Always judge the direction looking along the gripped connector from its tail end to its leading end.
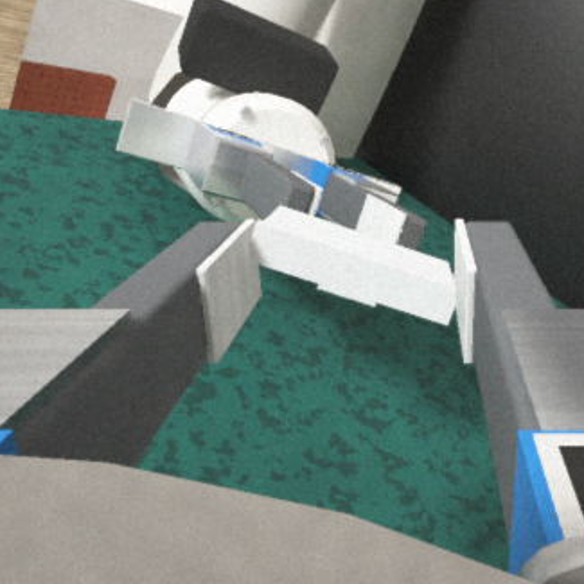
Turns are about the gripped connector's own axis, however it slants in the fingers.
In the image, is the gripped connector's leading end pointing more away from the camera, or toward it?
away

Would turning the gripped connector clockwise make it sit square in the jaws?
no
